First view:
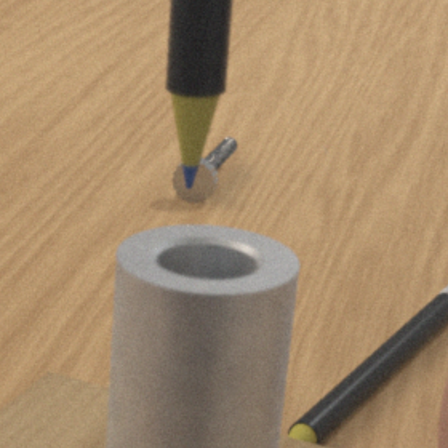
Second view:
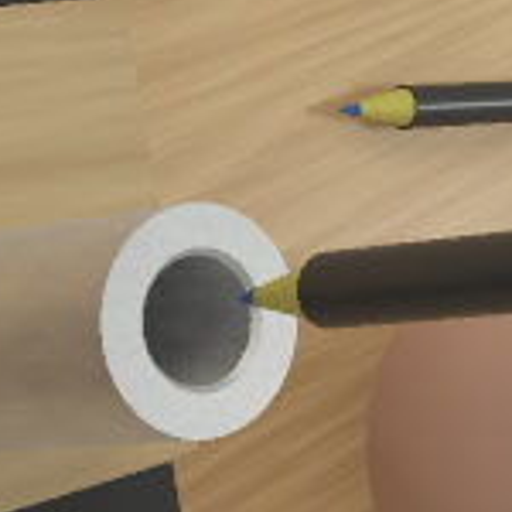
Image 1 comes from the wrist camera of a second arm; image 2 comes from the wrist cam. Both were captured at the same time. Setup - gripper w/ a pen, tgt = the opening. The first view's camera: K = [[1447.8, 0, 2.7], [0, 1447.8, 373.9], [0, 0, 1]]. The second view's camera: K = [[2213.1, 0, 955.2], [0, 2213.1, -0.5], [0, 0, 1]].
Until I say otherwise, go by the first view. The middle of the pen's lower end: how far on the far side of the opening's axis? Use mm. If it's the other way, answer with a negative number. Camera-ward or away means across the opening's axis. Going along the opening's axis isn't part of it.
-2.1
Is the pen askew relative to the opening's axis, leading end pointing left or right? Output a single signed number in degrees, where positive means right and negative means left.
1
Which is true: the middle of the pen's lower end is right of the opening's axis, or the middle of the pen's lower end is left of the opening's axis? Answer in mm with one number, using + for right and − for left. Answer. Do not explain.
-3.1
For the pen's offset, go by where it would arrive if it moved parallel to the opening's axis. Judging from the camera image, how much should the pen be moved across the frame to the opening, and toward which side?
3.1 mm toward the right
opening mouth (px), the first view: (207, 257)
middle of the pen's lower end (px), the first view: (189, 187)
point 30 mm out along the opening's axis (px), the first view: (226, 29)
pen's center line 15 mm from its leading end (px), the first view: (196, 72)
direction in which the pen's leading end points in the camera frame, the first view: [0.00, 0.88, 0.48]
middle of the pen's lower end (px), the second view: (241, 298)
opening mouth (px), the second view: (203, 320)
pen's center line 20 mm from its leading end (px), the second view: (378, 285)
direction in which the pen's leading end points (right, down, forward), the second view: [-0.82, 0.14, 0.56]
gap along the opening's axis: 10.2 mm
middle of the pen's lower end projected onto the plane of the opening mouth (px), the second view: (174, 306)
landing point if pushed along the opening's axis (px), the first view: (183, 261)
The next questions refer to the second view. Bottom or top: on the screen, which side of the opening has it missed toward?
top
